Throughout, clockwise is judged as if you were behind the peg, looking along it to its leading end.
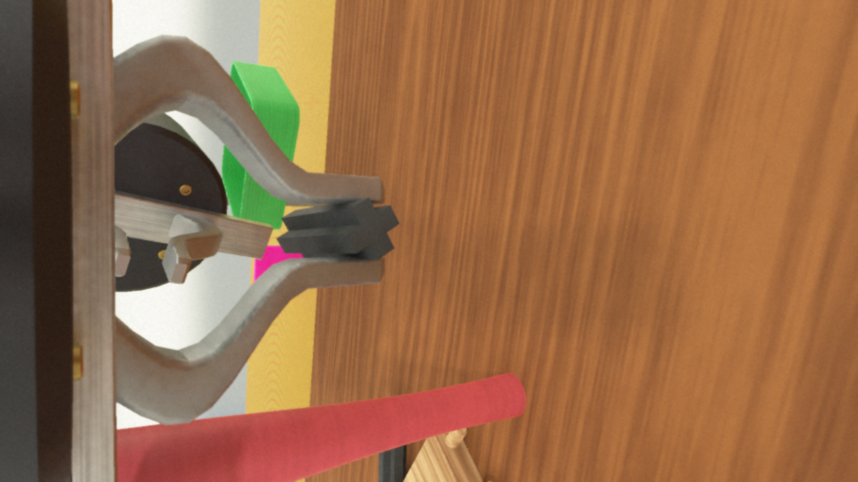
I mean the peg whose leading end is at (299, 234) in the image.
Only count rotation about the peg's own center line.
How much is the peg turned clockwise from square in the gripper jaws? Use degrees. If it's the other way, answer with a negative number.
-29
